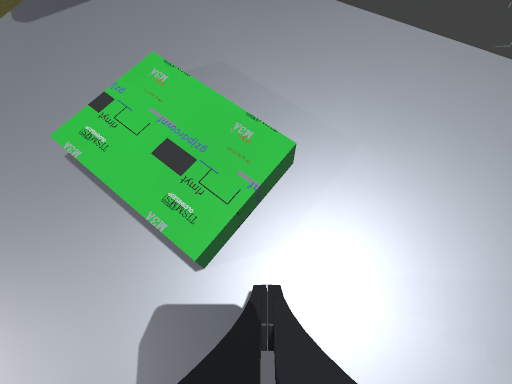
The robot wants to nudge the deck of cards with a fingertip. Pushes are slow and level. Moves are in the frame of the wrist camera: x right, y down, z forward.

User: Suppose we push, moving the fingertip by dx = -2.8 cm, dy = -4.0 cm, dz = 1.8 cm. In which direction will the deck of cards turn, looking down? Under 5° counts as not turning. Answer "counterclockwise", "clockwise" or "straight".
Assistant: straight

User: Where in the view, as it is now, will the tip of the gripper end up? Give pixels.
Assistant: (203, 191)

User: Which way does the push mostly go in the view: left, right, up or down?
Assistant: up
